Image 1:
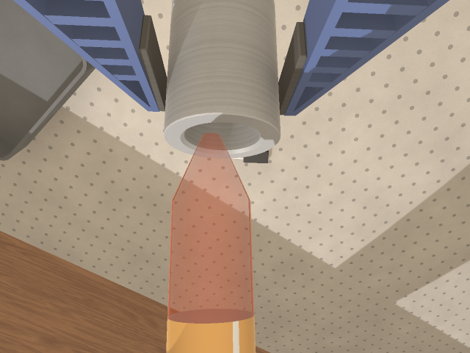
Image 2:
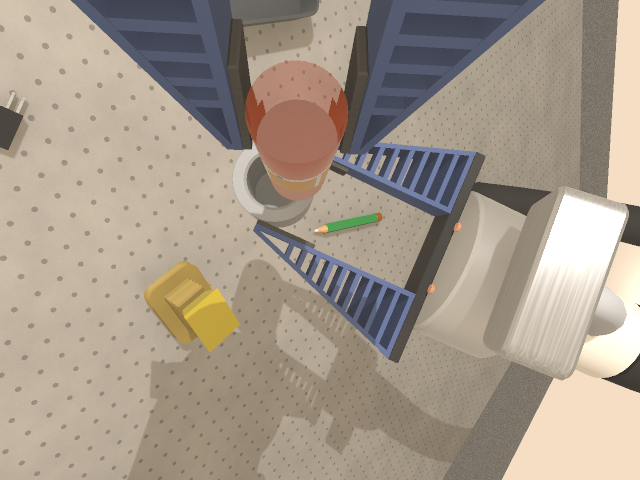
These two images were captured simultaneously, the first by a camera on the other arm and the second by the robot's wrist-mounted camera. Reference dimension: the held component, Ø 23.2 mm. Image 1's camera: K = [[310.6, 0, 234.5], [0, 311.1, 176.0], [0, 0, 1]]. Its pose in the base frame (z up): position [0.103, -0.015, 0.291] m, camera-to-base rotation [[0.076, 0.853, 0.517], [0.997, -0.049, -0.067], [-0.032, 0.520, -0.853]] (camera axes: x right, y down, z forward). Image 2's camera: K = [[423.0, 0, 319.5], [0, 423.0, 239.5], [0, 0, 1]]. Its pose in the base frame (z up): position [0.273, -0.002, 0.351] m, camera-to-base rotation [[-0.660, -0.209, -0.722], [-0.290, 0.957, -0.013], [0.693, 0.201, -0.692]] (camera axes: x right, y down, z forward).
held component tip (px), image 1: (211,136)
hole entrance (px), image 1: (222,140)
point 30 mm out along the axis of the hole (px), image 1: (221,226)
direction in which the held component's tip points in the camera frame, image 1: [-0.02, -0.96, 0.26]
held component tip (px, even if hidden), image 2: (297,180)
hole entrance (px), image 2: (274,179)
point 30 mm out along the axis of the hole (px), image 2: (271,167)
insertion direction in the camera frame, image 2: [-0.06, 0.02, 1.00]
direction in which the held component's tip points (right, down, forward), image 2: [-0.05, 0.01, 1.00]
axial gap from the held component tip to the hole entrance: 2.9 mm
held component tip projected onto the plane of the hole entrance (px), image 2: (297,181)
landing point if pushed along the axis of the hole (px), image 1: (211,127)
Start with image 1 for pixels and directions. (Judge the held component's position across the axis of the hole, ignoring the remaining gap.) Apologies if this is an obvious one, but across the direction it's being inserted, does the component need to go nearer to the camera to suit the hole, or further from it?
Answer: further
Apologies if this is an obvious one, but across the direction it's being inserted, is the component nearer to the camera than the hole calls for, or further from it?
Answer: nearer
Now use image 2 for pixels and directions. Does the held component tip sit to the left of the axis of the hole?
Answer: no
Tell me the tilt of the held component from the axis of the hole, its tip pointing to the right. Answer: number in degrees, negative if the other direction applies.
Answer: 0.6
